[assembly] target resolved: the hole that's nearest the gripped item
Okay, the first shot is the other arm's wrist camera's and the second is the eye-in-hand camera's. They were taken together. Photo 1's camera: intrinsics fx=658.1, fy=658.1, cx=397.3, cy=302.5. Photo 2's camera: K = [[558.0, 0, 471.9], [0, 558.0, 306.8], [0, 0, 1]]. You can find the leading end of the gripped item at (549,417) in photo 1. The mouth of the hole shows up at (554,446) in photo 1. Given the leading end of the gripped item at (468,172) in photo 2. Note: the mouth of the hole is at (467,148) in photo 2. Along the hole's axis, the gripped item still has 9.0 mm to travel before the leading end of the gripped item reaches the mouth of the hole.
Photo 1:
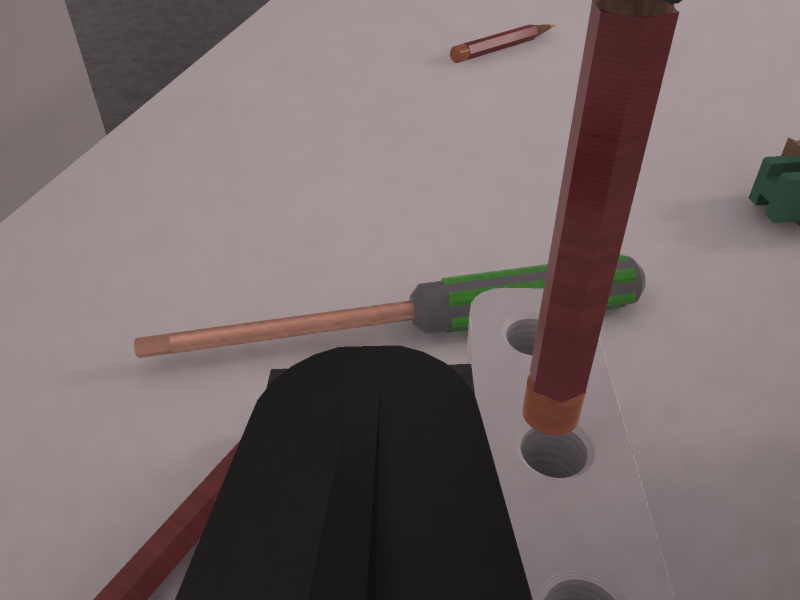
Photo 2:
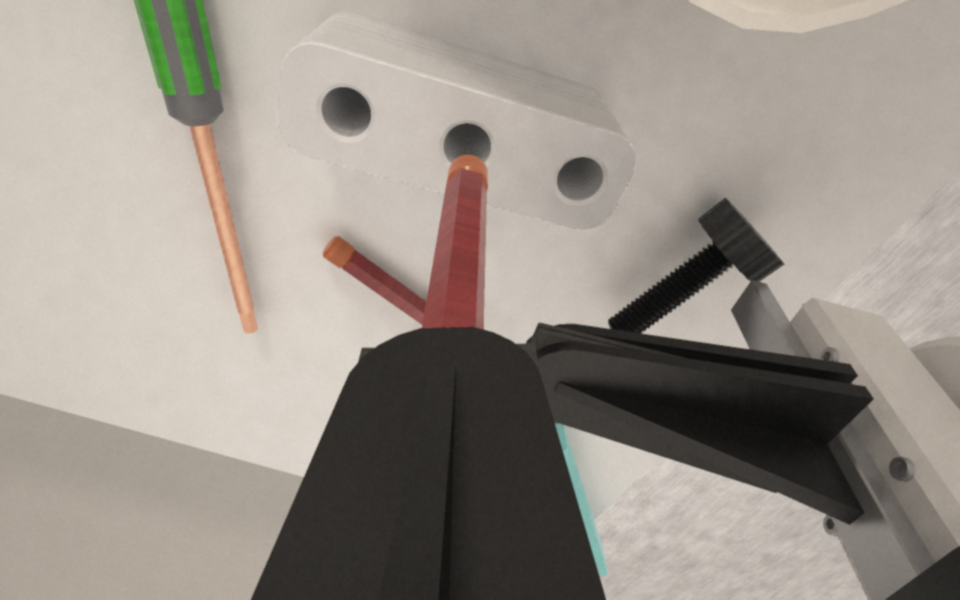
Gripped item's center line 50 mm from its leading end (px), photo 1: (606,143)
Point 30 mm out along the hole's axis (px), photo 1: (583,321)
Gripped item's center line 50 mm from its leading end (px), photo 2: (457,289)
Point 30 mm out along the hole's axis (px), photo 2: (465,201)
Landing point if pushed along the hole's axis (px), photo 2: (468,158)
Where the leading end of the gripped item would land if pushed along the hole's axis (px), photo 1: (542,450)
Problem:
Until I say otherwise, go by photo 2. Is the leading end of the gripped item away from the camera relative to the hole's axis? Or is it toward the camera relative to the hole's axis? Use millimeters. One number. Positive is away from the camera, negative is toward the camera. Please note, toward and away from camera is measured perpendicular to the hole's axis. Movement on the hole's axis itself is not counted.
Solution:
+2
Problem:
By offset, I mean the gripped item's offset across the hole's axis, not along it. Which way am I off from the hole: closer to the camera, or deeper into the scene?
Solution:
Deeper into the scene.
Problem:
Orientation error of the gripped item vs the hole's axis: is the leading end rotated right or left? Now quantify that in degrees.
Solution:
Right, 1 deg
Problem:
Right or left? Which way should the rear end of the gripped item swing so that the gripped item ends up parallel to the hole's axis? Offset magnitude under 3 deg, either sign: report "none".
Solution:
none
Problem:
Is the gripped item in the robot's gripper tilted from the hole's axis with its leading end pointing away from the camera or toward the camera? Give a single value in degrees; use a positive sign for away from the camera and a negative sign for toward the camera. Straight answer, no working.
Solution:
+1
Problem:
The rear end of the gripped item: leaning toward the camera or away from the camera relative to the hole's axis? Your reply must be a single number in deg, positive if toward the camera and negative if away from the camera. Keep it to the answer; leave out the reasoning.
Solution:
+1
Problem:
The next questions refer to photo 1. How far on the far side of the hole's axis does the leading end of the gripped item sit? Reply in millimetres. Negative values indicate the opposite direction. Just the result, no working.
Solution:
-2
